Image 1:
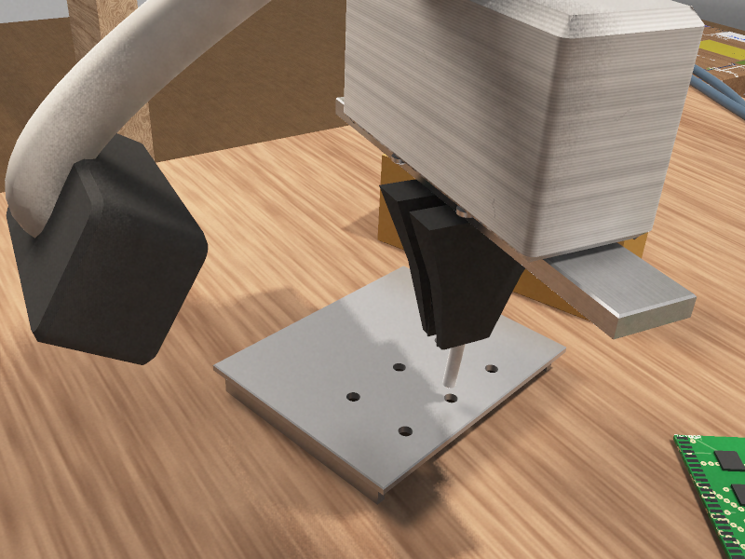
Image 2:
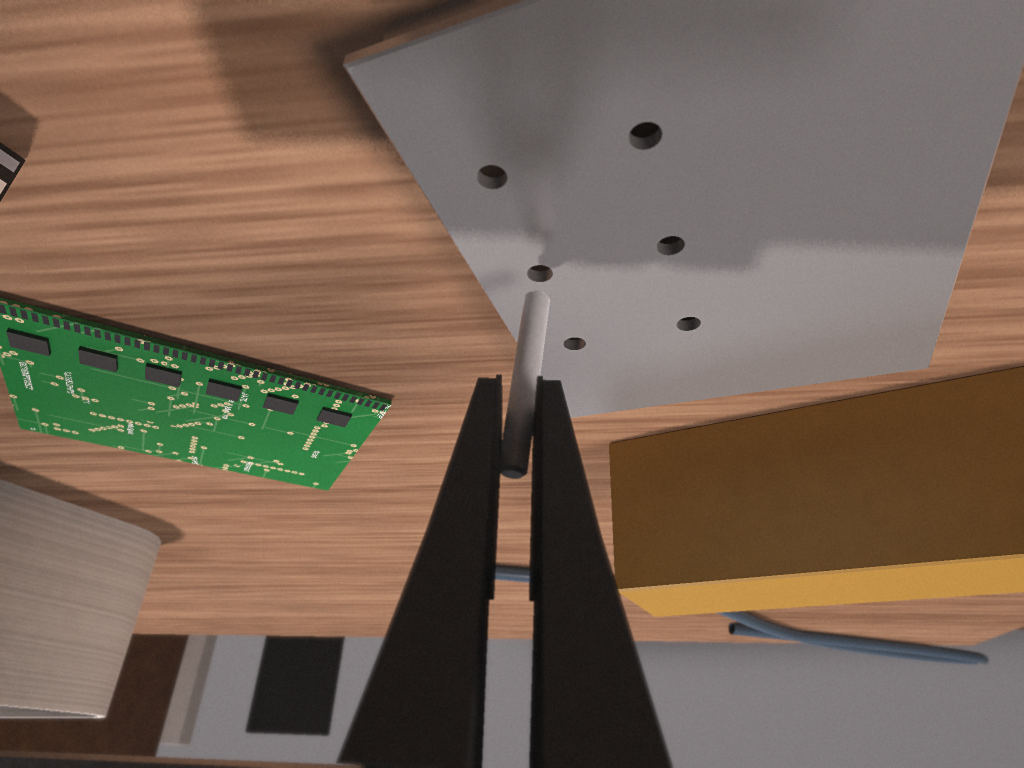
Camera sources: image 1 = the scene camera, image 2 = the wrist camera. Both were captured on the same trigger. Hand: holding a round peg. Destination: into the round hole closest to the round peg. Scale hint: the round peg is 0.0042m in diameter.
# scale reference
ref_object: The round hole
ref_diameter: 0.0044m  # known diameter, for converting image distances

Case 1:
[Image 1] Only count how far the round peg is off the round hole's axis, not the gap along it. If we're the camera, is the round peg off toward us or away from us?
toward us
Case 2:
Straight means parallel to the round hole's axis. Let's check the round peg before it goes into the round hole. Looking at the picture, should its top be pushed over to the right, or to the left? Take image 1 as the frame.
Left
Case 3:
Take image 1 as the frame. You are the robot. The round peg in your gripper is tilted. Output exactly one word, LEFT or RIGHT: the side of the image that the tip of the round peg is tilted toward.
LEFT
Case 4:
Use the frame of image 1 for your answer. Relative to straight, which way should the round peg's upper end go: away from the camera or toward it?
Its upper end should go away from the camera.
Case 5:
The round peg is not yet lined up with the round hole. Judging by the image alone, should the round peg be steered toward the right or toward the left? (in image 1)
Toward the right
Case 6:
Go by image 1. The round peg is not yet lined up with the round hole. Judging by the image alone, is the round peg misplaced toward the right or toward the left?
Toward the left
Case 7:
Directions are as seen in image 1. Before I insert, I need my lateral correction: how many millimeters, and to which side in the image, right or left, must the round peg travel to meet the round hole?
1.2 mm, right
